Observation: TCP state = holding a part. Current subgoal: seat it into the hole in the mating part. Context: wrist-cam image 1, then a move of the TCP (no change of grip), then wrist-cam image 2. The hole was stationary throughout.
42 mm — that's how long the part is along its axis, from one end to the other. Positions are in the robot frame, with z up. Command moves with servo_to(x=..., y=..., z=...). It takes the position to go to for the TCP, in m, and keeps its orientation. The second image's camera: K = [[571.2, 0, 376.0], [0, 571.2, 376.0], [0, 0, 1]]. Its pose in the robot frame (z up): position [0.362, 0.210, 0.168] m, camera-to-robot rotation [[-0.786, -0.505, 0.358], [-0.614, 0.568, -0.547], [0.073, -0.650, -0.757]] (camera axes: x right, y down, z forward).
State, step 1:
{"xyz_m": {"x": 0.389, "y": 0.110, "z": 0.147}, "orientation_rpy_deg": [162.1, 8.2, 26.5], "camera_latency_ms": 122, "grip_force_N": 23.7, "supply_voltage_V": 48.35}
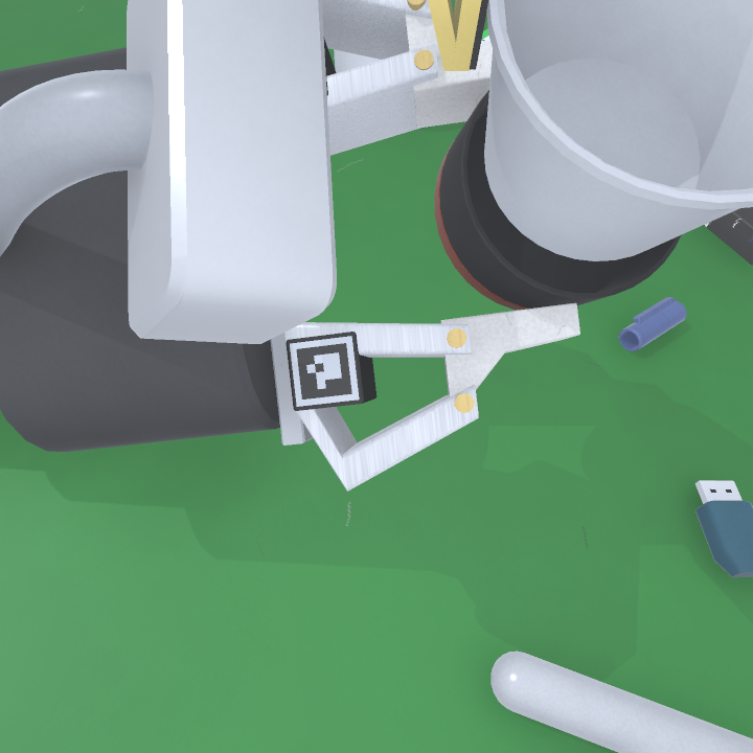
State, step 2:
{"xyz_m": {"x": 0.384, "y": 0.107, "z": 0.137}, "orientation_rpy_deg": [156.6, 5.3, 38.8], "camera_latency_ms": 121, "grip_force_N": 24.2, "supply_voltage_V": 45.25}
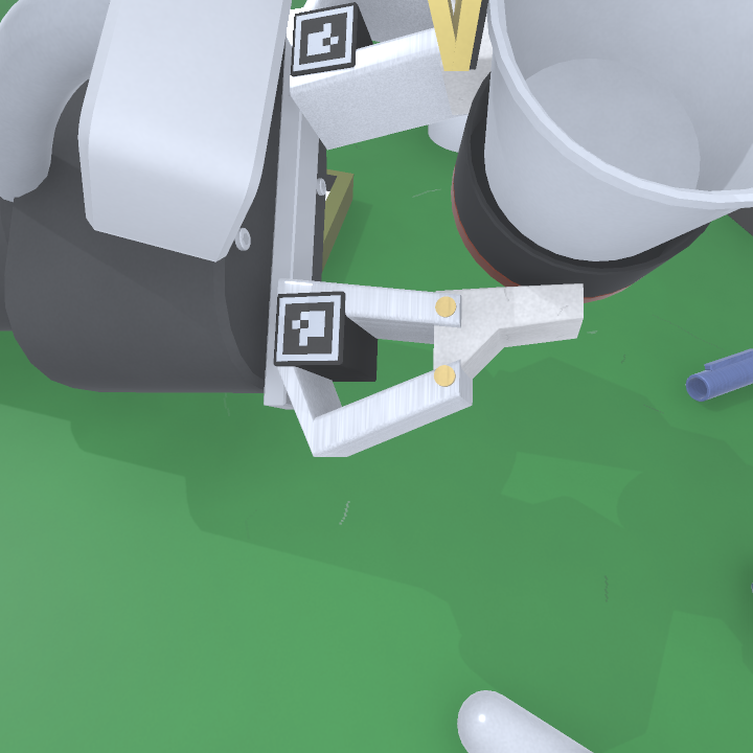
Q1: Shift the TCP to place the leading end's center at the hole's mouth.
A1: servo_to(x=0.384, y=0.104, z=0.138)
